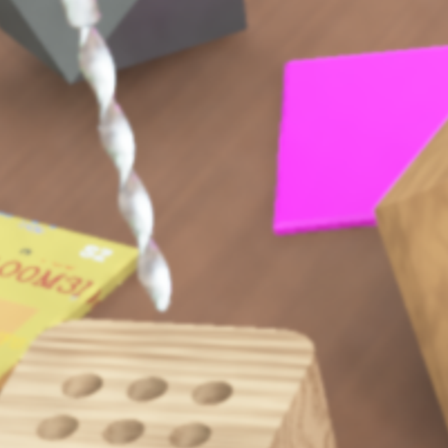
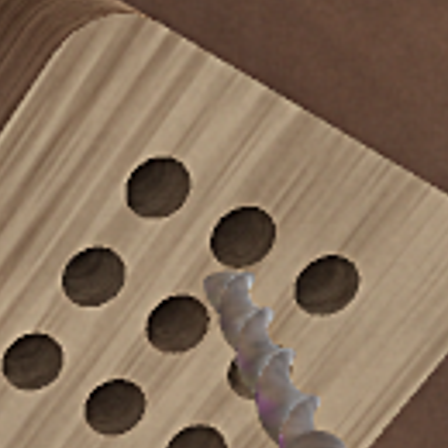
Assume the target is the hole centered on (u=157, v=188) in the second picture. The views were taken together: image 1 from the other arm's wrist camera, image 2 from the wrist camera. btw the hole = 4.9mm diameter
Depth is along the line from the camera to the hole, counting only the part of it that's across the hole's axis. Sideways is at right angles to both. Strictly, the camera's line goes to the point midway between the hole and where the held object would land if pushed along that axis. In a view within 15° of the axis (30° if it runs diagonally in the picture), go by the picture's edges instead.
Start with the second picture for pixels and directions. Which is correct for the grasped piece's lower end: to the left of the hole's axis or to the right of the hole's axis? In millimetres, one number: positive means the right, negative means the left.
1.4
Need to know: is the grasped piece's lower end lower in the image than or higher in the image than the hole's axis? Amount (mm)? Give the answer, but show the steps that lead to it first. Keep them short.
Leading end at [228, 281], hole at [157, 188]
Gap along the axis ≈ 14.7 mm
Pushed straight in, it lands at [169, 227]
Its miss has a component of 39.2 px toward the bottom of the picture
Scale that way ≈ 13.14 px/mm
Offset = 39.2 / 13.14 = 3.0 mm
Answer: Lower, 3.0 mm
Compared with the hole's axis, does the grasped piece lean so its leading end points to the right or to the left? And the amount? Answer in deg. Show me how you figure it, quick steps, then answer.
Leading end at [228, 281]
30 mm back along its center line: [300, 433]
If it were straight, that would be at [395, 436]
The difference has a component of 91.6 px to the left
At about 18.6 px/mm, that's 91.6 / 18.6 = 4.9 mm
Its tail end leans asin(4.9 / 30) = 9° that way, so its leading end points to the right
Answer: Right, 9°
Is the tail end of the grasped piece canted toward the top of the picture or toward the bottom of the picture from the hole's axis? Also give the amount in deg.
0°
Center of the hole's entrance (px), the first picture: [212, 393]
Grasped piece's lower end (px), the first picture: [161, 303]
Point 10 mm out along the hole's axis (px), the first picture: [194, 324]
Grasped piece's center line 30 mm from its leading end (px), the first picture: [93, 56]
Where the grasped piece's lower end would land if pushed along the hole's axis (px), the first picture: [188, 405]
